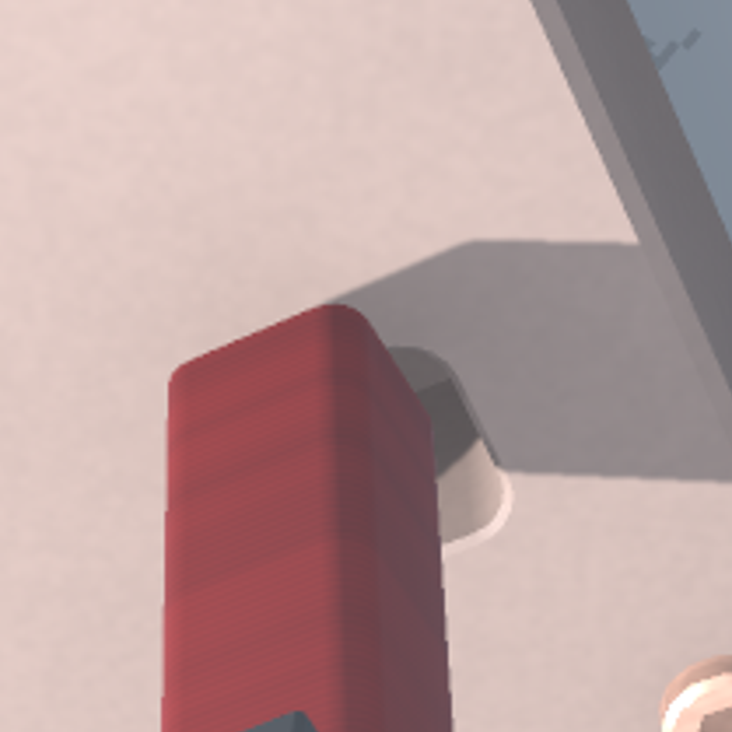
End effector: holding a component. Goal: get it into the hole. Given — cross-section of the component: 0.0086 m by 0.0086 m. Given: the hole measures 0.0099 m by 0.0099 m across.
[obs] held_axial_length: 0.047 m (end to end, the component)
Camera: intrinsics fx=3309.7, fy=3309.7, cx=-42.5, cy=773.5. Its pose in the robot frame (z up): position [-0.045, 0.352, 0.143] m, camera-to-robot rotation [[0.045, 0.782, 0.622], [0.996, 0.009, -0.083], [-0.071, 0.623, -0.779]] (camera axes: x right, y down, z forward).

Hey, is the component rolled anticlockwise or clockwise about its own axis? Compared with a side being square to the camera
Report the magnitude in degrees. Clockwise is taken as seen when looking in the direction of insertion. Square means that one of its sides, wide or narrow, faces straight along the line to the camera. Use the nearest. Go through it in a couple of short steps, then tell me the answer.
Across its leading end, its midline runs from (205, 449) to (399, 368)
Square to the camera, that would run from (192, 413) to (410, 405)
So it's rolled about 26° anticlockwise
=> anticlockwise, 26°
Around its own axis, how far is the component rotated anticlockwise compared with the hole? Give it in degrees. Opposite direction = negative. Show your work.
Across its leading end, its midline runs from (205, 449) to (399, 368)
Matched to the hole, that would run from (202, 445) to (401, 372)
So it's rolled about 3° anticlockwise
=> 3
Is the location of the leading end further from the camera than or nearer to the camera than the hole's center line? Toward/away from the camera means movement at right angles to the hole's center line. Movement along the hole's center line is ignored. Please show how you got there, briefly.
Leading end at (300, 409), hole at (364, 473)
Gap along the axis ≈ 3.6 mm
Pushed straight in, it lands at (299, 361)
Its miss has a component of 114.8 px nearer to the camera
Scale that way ≈ 20.61 px/mm
Offset = 114.8 / 20.61 = 5.6 mm
=> nearer
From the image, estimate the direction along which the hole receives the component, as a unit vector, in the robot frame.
[0.00, 0.00, -1.00]
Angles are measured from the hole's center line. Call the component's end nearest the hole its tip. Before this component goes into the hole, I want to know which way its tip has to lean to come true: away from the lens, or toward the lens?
Away from the lens
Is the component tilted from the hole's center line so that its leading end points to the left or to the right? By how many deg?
0°
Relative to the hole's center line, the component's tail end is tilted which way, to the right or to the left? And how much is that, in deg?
0°
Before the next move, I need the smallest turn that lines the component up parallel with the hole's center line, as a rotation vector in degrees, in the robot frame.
[0, -8, 0]
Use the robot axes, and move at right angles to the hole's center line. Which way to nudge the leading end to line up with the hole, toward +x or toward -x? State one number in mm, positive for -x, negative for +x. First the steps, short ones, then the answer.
Move to the right ≈ 2.5 mm, along [-0.05, 1.00, 0.00]
Move further from the camera ≈ 5.6 mm, along [1.00, 0.05, 0.00]
x: 2.5 × -0.05 + 5.6 × 1.0 = 5.5 mm
=> -5.5
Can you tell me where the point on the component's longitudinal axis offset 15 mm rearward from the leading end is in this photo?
(307, 672)
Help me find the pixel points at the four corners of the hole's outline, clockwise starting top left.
(206, 426), (428, 337), (520, 521), (304, 601)
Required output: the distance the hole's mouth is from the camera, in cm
13.9 cm
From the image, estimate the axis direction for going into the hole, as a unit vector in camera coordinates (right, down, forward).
[0.07, -0.62, 0.78]
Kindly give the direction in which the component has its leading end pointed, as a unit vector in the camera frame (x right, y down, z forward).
[0.06, -0.72, 0.69]
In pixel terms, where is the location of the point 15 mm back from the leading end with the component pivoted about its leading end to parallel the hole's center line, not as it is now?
(304, 631)
